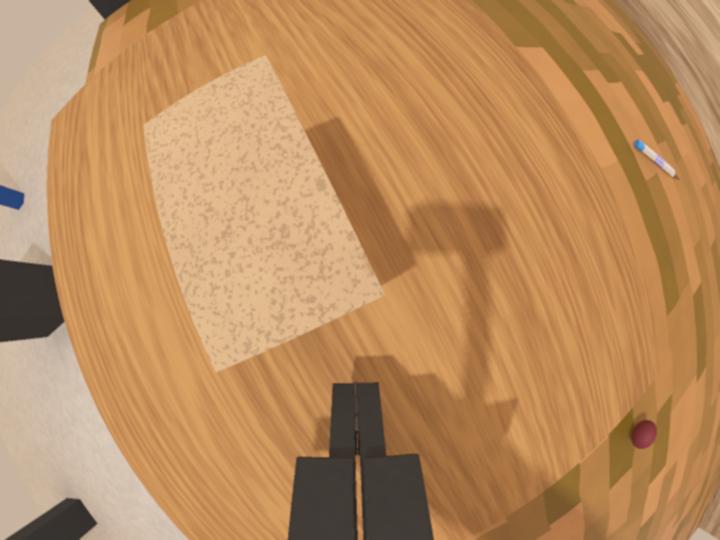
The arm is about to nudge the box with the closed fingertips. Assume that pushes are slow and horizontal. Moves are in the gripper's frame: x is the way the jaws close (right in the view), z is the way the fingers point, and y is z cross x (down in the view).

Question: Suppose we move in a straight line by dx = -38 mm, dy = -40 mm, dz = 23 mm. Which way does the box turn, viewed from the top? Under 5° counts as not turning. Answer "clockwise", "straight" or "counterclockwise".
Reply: clockwise

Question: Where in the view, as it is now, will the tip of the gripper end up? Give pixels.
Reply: (270, 300)

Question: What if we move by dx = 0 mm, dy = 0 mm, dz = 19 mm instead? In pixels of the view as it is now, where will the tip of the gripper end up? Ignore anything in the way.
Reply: (355, 368)

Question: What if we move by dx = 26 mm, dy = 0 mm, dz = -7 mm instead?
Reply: (414, 406)

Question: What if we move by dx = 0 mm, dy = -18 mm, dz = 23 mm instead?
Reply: (354, 337)
